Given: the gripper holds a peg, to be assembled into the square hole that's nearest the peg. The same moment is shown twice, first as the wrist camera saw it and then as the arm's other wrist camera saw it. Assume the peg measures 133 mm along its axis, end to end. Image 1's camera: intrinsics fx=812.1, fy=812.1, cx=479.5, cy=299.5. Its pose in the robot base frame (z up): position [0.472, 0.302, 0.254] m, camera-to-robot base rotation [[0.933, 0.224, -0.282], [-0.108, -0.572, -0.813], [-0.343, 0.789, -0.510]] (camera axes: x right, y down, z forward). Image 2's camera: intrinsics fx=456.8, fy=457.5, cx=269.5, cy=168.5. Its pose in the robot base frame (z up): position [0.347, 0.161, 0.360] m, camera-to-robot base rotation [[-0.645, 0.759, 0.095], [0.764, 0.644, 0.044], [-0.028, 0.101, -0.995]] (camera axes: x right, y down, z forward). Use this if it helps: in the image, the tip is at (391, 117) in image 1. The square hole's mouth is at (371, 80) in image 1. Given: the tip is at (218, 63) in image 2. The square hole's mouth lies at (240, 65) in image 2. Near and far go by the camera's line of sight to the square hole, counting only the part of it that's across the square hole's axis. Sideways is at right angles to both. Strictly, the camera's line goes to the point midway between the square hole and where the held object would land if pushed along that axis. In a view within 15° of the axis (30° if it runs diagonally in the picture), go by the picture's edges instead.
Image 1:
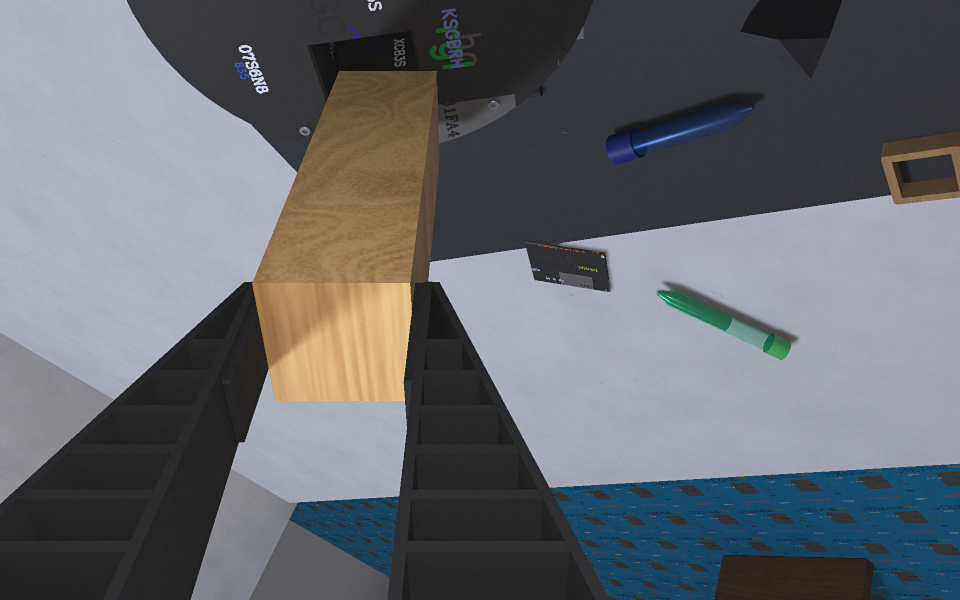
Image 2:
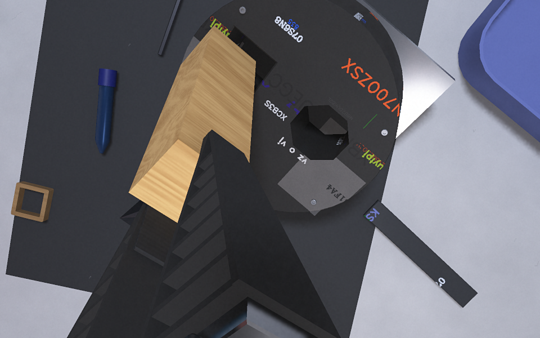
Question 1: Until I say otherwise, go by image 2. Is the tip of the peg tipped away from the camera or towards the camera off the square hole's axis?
Away

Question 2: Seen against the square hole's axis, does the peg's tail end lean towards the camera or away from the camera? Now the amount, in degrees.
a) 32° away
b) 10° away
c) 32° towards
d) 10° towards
d

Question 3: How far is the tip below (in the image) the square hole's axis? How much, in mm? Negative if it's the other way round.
-8.3

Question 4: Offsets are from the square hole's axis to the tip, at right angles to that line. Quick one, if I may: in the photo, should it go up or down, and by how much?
Down, 8.3 mm

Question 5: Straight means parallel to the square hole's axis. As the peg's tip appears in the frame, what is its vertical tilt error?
Tip tilted up

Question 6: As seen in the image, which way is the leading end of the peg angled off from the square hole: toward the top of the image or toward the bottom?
top

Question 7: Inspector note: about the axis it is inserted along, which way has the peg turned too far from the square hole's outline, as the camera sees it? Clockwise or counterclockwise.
clockwise

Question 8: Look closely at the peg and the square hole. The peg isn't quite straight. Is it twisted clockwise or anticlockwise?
clockwise

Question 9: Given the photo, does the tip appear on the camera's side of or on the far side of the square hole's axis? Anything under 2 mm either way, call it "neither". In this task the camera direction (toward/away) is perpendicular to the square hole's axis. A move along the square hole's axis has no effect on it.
Far side

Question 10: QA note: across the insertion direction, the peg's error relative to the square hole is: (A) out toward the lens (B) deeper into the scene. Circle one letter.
B

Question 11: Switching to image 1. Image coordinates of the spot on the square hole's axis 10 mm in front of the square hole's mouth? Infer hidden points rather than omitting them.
(371, 98)

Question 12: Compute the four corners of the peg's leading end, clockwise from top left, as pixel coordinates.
(339, 71), (436, 71), (439, 160), (348, 160)

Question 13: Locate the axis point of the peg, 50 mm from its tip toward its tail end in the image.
(376, 180)

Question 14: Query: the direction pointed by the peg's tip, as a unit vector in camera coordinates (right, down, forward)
[0.00, -0.58, 0.82]

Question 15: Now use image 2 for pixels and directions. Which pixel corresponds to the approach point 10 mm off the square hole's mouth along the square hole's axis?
(234, 69)

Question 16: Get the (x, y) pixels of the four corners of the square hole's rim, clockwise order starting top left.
(233, 27), (275, 62), (245, 102), (206, 68)

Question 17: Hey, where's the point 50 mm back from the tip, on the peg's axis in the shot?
(209, 98)

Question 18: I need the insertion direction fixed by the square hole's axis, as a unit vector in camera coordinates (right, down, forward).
[0.29, -0.41, 0.86]

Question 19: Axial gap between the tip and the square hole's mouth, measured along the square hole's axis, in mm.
8.2 mm

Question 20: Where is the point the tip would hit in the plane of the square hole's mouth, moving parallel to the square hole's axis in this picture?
(223, 60)

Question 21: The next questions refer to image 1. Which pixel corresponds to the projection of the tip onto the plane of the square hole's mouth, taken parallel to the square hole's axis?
(390, 102)

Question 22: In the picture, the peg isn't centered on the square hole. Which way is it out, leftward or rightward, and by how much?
Rightward, 6.9 mm
